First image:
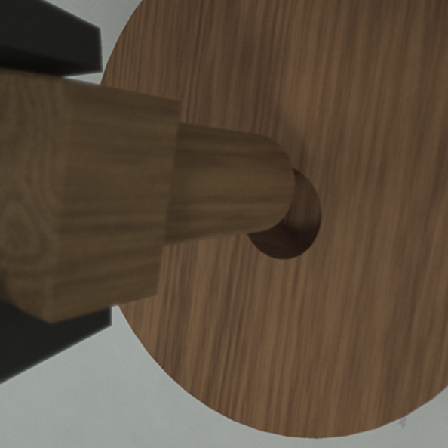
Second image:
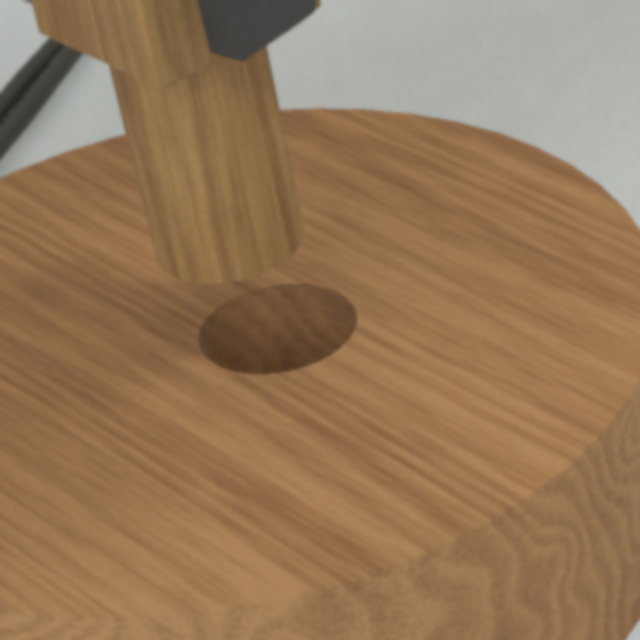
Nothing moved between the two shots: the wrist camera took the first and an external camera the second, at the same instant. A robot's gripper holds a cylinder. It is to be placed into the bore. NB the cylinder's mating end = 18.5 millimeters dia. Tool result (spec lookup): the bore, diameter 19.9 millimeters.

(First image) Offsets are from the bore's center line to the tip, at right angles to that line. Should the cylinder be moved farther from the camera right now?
Yes
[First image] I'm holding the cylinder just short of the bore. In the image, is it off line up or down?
up
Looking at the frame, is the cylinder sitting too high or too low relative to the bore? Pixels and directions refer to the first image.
Too high
